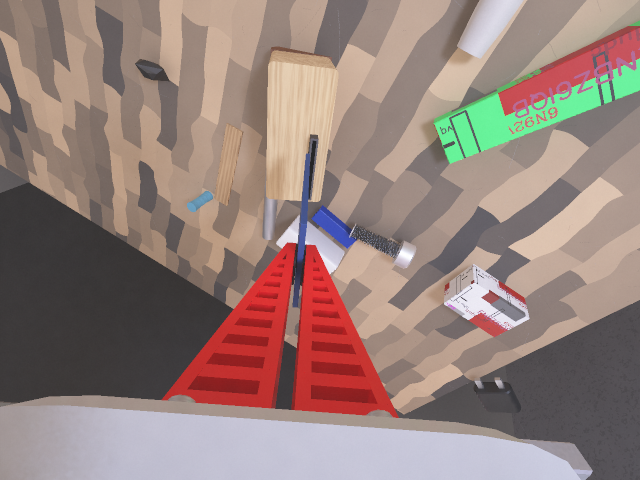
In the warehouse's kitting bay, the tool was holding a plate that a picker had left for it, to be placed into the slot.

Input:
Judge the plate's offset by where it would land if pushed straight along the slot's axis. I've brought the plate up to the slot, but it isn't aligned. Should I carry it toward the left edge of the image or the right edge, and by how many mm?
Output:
The right edge, 5.9 mm
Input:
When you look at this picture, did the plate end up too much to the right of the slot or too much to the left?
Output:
left
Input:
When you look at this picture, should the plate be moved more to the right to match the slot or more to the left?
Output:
right
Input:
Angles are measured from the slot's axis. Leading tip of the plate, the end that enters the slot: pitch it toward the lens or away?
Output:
Toward the lens
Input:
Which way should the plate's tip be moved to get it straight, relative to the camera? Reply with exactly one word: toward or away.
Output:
toward
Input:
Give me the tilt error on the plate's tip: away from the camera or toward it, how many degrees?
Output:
Away from the camera, 3°
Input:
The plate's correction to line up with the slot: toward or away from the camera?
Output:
Away
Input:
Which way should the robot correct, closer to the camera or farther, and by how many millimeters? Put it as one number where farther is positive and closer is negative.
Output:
+9.3 mm
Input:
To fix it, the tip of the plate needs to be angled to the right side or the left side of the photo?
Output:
It needs to be angled to the left side.
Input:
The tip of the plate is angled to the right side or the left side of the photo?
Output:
It is angled to the right side.
